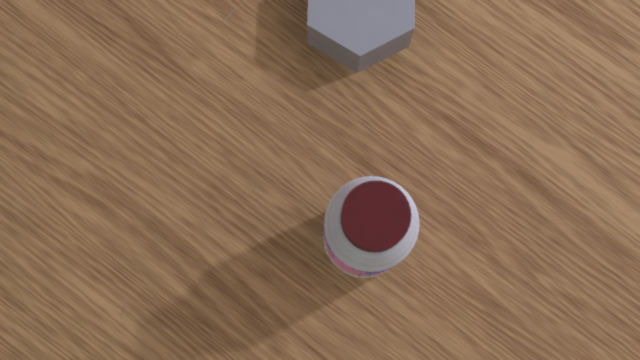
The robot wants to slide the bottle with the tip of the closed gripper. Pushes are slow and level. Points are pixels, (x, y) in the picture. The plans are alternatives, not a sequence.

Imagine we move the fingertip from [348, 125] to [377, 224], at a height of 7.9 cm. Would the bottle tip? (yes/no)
yes

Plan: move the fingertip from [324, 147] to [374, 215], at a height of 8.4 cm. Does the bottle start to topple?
Yes
